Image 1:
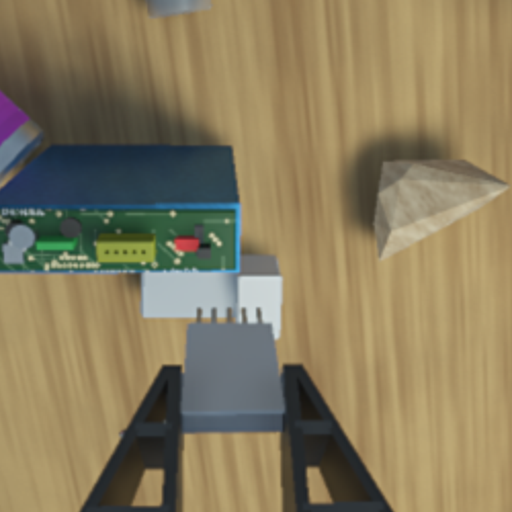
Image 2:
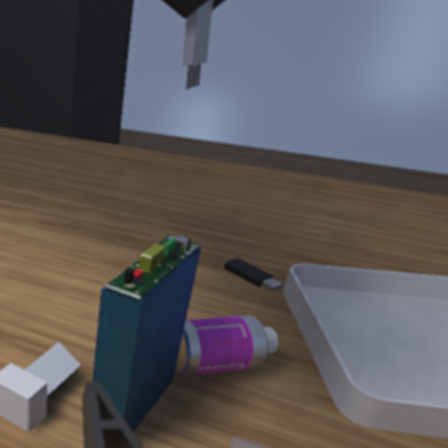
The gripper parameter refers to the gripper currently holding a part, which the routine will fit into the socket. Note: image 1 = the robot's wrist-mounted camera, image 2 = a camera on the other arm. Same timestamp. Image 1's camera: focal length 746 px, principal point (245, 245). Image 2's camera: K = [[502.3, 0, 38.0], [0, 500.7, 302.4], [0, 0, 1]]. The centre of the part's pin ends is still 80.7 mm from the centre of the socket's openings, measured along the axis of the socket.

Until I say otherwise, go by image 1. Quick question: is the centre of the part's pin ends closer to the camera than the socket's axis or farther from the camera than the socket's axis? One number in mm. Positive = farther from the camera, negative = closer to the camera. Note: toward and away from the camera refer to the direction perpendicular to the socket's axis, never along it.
-21.1

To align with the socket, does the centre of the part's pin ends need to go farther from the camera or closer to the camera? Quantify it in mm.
farther, 21.1 mm

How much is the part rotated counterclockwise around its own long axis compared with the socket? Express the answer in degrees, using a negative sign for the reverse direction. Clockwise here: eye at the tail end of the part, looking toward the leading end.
0

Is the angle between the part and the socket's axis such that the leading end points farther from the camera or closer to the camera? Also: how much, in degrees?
closer, 5°

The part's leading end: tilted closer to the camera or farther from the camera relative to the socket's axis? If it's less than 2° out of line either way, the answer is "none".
closer

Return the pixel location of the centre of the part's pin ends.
(229, 309)

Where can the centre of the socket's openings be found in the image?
(125, 252)

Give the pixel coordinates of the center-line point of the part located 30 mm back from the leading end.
(232, 412)

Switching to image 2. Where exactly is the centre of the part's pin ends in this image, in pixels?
(192, 87)

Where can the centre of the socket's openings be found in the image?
(153, 250)

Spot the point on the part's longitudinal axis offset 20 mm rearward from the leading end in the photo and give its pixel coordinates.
(198, 23)

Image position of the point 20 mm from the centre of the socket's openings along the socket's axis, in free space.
(159, 212)

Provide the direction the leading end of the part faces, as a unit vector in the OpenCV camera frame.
[0.05, 0.87, 0.49]

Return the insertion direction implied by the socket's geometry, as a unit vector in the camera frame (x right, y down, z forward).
[-0.02, 0.85, 0.53]

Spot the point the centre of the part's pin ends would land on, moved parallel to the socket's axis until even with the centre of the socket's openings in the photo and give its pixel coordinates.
(159, 281)

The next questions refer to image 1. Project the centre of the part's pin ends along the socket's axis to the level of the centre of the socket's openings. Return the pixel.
(223, 196)

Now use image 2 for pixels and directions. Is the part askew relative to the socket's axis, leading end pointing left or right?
right

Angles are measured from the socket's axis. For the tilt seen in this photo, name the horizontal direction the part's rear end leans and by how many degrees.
Left, 5°
